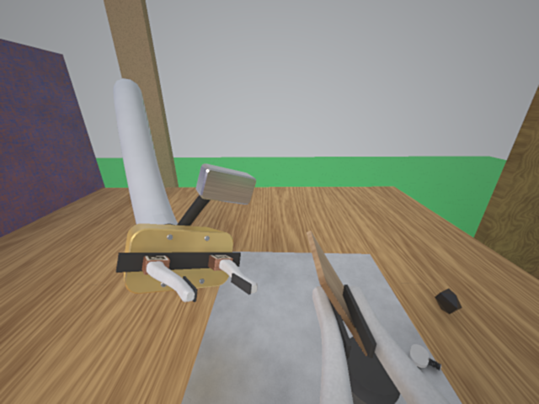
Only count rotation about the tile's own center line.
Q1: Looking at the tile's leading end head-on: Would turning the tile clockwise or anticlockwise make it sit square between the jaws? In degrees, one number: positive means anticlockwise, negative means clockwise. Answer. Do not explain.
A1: 31
